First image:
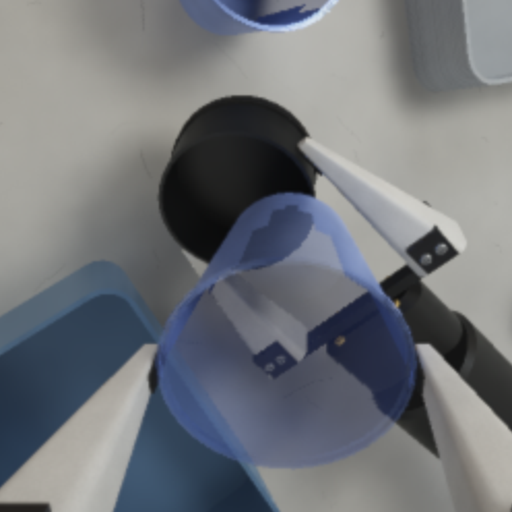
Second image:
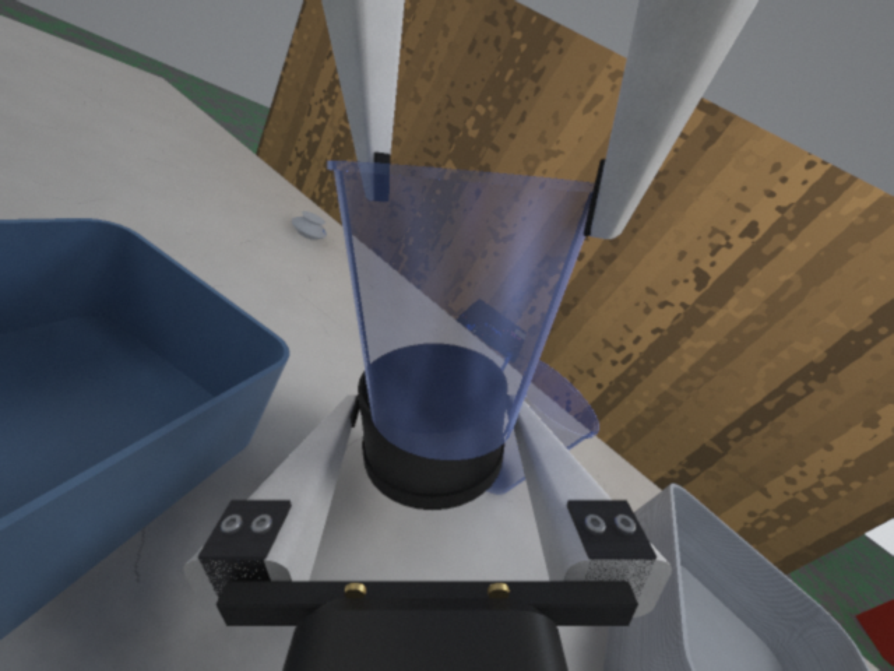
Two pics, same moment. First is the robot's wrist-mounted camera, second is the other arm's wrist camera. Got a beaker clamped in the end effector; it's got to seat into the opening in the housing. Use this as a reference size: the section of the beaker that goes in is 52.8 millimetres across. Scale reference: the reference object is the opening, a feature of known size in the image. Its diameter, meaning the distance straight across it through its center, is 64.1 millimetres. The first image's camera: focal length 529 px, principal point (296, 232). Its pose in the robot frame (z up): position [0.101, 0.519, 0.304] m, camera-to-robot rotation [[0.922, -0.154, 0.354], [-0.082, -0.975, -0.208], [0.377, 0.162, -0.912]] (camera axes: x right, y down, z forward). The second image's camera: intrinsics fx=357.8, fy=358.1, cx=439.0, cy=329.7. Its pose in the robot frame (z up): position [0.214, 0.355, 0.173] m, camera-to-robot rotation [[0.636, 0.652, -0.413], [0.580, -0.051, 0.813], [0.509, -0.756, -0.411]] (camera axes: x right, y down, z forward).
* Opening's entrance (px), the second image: (432, 380)
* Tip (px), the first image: (289, 250)
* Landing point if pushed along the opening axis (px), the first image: (290, 241)
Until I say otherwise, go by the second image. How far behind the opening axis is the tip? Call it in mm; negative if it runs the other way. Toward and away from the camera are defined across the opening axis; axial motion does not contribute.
-28
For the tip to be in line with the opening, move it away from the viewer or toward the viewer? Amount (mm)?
28 mm away
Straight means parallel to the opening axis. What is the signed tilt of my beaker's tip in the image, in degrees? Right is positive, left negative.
-5°
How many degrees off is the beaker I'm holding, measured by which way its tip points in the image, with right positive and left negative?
-5°
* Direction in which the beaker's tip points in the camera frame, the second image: [-0.08, 0.92, 0.39]
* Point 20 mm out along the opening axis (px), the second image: (432, 341)
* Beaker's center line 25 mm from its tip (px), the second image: (448, 349)
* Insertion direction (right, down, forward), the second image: [0.00, 0.88, 0.47]
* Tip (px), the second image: (442, 409)
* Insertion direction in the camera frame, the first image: [0.00, -0.53, 0.85]
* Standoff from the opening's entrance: 7 mm
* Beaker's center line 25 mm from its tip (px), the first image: (289, 279)
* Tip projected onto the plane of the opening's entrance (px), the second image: (442, 423)
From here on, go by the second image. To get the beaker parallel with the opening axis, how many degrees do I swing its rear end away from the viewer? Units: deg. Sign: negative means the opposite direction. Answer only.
-5
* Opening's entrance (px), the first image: (237, 206)
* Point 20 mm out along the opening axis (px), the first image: (232, 230)
